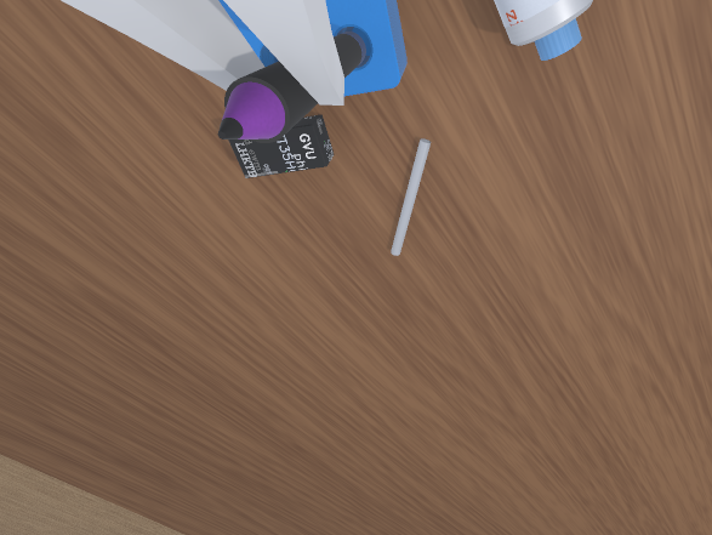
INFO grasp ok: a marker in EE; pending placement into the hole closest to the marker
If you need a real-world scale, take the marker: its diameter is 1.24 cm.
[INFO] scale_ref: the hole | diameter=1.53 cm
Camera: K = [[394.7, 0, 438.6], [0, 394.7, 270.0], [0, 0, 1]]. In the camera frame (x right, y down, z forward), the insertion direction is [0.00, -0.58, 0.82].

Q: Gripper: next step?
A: It's lined up and straight, so push it straight in.
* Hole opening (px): (352, 48)
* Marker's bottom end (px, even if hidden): (351, 48)
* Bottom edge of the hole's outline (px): (354, 68)
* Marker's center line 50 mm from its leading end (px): (322, 68)
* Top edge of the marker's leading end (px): (349, 34)
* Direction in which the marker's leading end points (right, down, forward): [0.00, -0.58, 0.82]

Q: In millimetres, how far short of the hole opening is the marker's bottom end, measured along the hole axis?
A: Can't tell exactly from nearly end-on: probably 0 to 6 mm. A side view would settle it.
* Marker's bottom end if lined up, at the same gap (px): (351, 48)
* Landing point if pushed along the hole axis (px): (352, 48)
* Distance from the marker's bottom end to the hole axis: 0.0 mm
